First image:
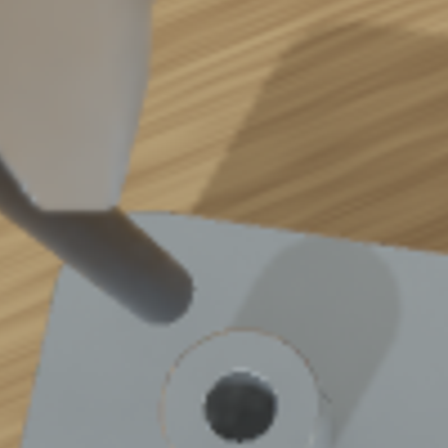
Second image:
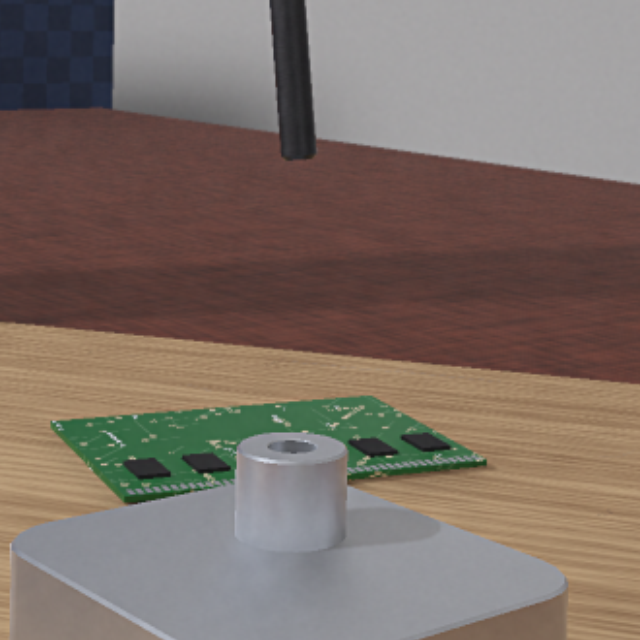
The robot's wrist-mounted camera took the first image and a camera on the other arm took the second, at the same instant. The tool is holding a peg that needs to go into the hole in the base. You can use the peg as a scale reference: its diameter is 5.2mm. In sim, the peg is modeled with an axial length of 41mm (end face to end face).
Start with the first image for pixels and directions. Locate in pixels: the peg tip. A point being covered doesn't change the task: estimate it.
x=163, y=294
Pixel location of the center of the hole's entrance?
x=240, y=406
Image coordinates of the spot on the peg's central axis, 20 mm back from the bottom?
x=70, y=217
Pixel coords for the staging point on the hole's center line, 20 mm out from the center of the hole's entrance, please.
x=209, y=361
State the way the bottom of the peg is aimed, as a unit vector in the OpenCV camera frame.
[0.13, 0.22, 0.97]
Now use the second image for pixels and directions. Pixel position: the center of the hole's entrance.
x=292, y=446
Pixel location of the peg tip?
x=299, y=159
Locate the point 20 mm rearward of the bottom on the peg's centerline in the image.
x=289, y=20
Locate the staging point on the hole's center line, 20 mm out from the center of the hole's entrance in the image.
x=295, y=307
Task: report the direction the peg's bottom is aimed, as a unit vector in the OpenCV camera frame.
[0.07, 0.99, -0.07]
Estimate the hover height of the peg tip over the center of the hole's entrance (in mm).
41.0 mm
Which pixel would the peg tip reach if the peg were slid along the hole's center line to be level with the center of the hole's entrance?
x=292, y=444
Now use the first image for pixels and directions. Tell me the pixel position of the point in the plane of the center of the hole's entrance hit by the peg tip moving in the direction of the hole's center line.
x=236, y=401
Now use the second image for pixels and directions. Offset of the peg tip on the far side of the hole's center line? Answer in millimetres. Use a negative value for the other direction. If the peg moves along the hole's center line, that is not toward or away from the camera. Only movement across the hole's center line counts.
0.6
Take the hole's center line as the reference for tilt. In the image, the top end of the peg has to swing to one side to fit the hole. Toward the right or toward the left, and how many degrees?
Toward the right, 6°
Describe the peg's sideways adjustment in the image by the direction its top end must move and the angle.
Right, 6°
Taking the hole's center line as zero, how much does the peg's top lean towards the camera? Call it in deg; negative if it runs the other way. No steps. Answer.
-5
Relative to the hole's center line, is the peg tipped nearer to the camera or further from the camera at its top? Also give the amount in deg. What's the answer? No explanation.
further, 5 degrees
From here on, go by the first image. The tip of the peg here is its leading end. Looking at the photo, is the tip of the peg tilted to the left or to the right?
To the right.
